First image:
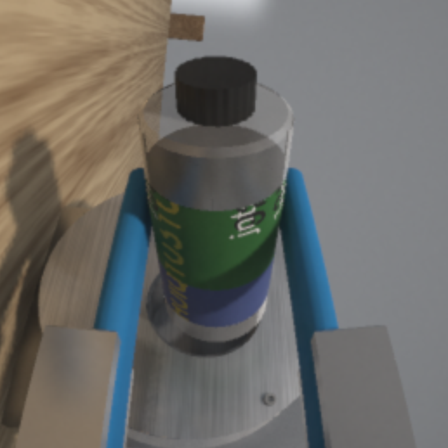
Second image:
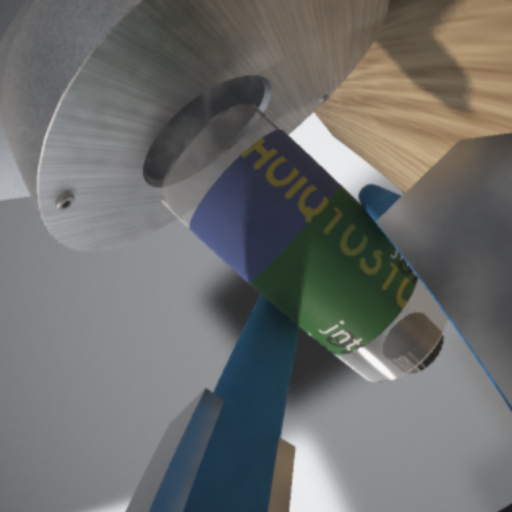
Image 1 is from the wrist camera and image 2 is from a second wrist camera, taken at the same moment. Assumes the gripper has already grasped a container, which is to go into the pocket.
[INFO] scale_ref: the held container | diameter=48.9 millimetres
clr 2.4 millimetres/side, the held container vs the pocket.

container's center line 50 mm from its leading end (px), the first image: x=215, y=231
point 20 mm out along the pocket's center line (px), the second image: x=241, y=173

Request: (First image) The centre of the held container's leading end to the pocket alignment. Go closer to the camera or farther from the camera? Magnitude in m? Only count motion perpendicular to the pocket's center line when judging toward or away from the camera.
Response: closer, 0.0012 m
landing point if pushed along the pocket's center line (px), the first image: x=214, y=304

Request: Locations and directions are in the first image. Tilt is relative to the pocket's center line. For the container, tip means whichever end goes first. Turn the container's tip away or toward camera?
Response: away
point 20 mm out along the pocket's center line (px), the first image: x=208, y=284
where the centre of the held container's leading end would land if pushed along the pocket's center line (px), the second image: x=200, y=144
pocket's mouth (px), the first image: x=204, y=304

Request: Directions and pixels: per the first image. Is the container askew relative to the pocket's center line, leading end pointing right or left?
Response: right

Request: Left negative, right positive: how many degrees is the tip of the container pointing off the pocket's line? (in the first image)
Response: 7°
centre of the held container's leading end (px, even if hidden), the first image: x=215, y=300
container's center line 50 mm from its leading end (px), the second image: x=304, y=243
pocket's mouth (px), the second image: x=209, y=134
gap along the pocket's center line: 0.0044 m
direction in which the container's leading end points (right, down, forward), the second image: [-0.71, -0.66, -0.23]
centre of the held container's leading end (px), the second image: x=206, y=152
